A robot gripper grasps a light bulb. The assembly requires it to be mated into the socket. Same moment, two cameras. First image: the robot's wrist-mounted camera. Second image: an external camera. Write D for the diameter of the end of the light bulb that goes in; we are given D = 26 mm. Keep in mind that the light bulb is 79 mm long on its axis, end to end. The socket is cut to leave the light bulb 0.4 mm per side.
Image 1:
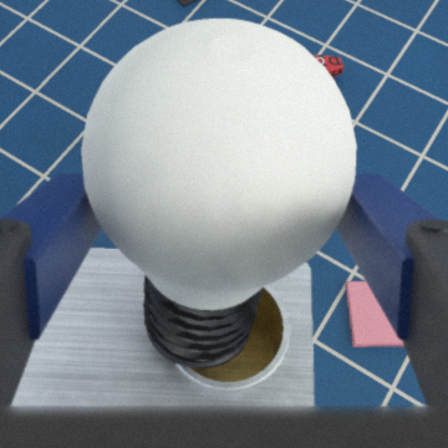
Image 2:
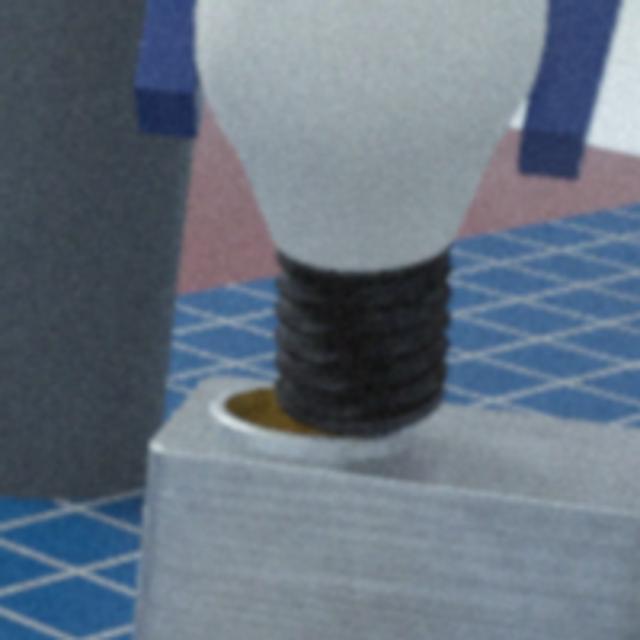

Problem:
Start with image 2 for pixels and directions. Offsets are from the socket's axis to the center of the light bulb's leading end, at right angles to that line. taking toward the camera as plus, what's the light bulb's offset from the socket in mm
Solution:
+0.8 mm

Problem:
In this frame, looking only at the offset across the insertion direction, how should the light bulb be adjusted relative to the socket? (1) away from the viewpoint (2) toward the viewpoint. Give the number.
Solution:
1

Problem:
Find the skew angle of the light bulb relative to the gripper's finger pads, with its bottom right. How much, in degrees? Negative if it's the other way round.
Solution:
+5.1

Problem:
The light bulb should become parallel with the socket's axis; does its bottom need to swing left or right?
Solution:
left

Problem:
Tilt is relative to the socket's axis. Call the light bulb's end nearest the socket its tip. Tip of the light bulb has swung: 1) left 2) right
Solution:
2

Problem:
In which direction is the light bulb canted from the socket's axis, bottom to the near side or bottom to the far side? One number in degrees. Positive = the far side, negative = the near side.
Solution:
+11.4

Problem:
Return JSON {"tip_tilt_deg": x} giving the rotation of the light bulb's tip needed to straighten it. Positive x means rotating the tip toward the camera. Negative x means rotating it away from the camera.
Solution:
{"tip_tilt_deg": 11.4}
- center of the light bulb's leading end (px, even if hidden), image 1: (198, 321)
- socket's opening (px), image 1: (227, 325)
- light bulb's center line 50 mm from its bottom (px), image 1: (216, 177)
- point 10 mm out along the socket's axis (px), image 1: (228, 311)
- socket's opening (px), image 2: (311, 411)
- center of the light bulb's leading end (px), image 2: (360, 398)
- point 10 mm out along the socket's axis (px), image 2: (319, 344)
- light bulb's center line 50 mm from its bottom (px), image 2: (368, 65)
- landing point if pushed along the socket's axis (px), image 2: (358, 416)
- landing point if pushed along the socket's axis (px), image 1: (198, 325)

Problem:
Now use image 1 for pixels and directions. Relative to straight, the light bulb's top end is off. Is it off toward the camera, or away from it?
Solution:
away
